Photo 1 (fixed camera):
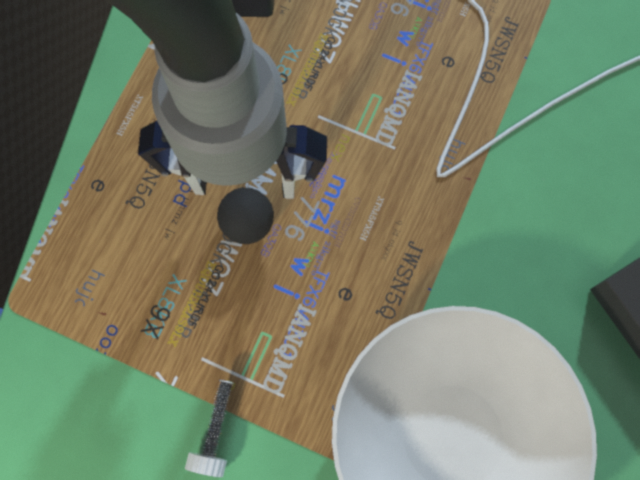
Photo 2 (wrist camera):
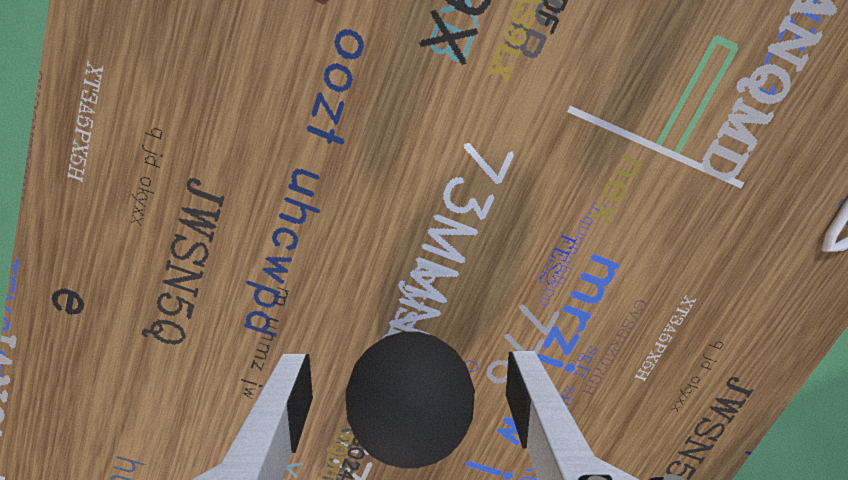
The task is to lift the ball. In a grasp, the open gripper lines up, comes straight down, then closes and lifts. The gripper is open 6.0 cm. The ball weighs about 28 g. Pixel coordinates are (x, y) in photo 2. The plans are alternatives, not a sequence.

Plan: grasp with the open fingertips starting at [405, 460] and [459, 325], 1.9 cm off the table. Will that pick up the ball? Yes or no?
Yes

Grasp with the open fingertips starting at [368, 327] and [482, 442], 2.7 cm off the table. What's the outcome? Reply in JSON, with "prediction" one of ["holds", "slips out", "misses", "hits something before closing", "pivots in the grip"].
{"prediction": "holds"}

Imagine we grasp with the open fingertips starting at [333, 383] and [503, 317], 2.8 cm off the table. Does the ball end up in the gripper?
No.

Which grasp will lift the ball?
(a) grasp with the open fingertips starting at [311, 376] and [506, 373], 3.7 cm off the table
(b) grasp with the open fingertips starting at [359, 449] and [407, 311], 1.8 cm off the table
(b)

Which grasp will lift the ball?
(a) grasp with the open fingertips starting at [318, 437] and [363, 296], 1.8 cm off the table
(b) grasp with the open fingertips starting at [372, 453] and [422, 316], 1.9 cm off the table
(b)

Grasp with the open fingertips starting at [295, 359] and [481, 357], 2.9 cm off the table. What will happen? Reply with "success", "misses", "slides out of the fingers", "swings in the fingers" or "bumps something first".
slides out of the fingers

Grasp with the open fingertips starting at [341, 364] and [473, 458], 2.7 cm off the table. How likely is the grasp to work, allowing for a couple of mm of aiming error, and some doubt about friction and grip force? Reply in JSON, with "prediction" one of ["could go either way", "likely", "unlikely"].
{"prediction": "likely"}
